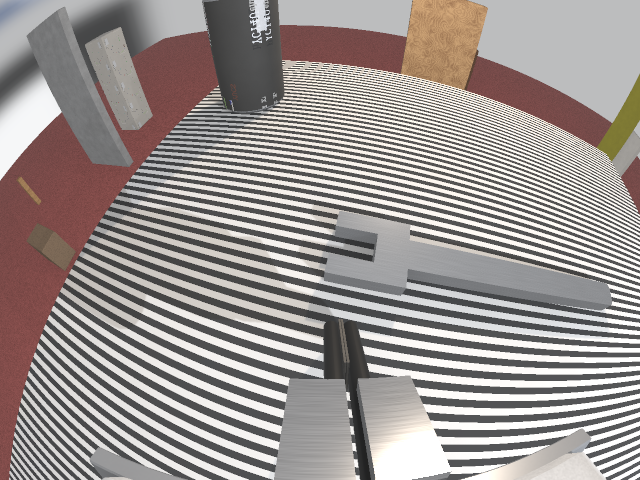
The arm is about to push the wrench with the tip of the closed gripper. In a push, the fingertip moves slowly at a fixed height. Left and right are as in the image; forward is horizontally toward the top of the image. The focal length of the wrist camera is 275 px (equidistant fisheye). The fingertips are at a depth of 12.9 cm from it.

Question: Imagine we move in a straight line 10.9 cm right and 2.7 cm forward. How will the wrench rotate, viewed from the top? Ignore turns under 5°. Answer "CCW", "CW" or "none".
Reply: none

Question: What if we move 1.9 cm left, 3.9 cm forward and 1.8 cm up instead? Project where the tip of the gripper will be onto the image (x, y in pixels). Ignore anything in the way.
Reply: (300, 244)
